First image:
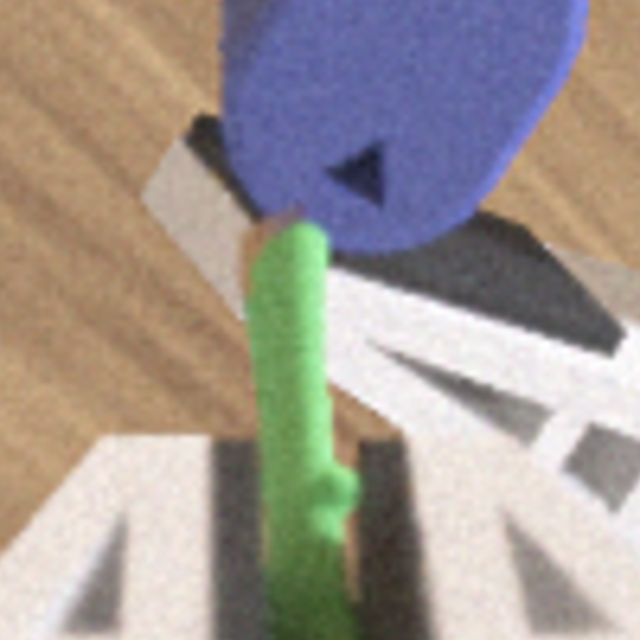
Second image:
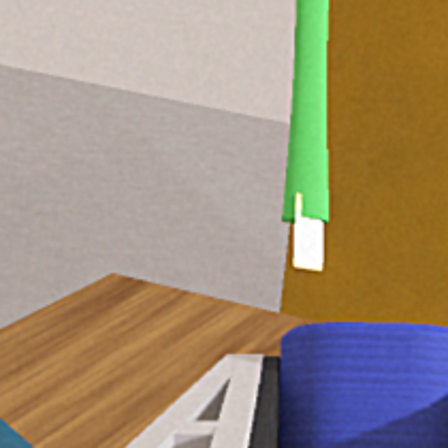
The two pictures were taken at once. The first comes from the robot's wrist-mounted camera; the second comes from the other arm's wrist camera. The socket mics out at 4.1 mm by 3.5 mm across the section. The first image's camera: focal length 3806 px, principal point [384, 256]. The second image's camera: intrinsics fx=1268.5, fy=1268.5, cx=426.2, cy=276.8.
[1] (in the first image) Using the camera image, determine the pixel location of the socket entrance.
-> [361, 175]
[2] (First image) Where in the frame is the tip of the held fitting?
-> [281, 232]
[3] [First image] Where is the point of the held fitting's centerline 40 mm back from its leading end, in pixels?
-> [303, 563]
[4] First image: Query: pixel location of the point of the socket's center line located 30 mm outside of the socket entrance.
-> [388, 388]
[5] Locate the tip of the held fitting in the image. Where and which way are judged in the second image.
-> [303, 270]
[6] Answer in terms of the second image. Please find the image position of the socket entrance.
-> [322, 330]
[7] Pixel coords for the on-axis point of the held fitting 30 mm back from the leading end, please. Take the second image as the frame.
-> [310, 41]
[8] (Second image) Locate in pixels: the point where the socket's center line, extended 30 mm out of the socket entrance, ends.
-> [328, 91]
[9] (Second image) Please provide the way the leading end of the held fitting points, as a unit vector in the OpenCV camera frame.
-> [-0.01, 0.98, -0.22]
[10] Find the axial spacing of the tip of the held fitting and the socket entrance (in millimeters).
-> 8.2 mm
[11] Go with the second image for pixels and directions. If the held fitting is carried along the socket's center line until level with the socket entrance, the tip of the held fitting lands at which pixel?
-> [301, 335]
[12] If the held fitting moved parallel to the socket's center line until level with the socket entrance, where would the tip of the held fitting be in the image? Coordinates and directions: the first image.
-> [278, 180]
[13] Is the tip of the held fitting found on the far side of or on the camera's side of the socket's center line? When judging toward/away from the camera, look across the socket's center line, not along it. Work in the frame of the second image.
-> Far side
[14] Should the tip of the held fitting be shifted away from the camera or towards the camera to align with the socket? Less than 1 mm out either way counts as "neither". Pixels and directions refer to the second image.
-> Towards
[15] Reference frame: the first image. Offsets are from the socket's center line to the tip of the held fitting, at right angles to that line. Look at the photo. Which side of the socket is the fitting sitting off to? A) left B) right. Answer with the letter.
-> A
